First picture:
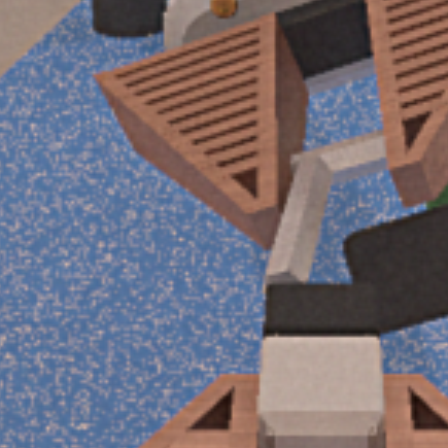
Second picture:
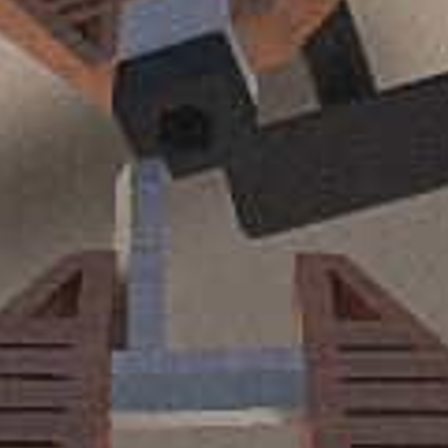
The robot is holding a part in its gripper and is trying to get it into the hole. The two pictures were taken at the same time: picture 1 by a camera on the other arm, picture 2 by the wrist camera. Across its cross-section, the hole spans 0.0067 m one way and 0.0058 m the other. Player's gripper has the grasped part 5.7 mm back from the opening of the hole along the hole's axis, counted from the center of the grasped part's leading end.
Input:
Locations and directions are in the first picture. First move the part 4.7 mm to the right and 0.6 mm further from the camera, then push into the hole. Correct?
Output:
Not yet. Swing the part's tail end 6° to the left and 7° nearer to the camera, pivoting on its tip. Turn it 20° anticlockwise, as seen from its tail end. Then make that move, and slide it straight in.
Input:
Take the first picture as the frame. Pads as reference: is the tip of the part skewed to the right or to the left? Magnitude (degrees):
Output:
Left, 3°
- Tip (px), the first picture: [284, 288]
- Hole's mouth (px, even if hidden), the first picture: [321, 321]
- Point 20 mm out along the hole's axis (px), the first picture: [321, 228]
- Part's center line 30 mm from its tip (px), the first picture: [311, 187]
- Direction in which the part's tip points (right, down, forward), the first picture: [-0.11, 0.47, -0.88]
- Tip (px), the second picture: [145, 179]
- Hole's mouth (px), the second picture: [185, 131]
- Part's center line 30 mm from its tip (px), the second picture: [147, 342]
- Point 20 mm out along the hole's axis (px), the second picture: [180, 250]
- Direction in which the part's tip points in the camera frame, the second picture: [-0.04, -0.40, 0.91]
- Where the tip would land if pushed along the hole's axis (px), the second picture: [147, 148]
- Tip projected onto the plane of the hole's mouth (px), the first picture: [282, 317]
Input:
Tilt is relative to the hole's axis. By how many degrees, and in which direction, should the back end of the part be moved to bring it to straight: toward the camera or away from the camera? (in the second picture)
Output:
9°, away from the camera
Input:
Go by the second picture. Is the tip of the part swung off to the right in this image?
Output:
No.
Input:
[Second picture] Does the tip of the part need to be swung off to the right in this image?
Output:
Yes.
